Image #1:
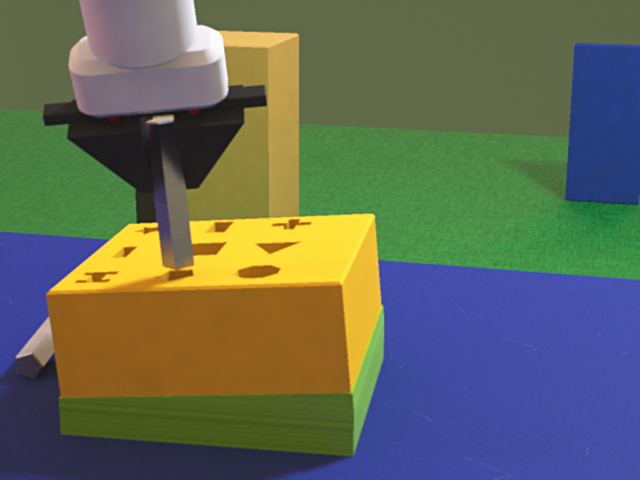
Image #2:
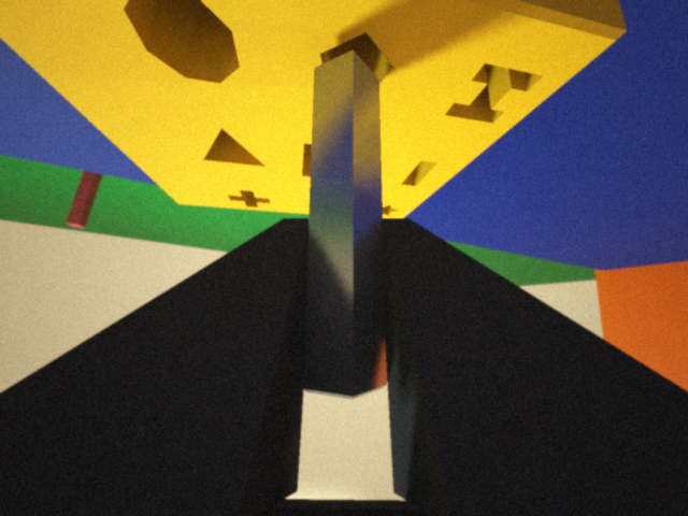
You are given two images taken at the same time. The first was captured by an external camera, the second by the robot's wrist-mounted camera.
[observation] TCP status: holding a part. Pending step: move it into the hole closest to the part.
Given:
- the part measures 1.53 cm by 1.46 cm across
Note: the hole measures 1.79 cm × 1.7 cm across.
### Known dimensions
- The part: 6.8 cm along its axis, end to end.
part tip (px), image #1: [180, 265]
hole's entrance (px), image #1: [176, 274]
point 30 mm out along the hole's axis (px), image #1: [168, 212]
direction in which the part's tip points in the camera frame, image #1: [0.08, 0.96, 0.26]
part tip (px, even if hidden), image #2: [345, 80]
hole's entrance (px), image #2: [355, 72]
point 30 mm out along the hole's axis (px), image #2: [356, 181]
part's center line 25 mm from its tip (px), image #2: [344, 175]
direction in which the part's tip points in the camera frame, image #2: [0.01, -0.98, 0.20]
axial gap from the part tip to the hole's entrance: 4.9 mm
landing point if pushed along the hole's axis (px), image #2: [345, 63]
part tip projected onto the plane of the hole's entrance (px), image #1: [181, 275]

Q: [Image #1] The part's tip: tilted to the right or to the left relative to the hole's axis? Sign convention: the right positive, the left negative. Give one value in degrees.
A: 0

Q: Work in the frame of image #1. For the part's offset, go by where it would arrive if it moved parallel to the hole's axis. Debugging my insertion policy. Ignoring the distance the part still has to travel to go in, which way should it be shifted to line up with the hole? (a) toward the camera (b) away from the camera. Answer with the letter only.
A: b
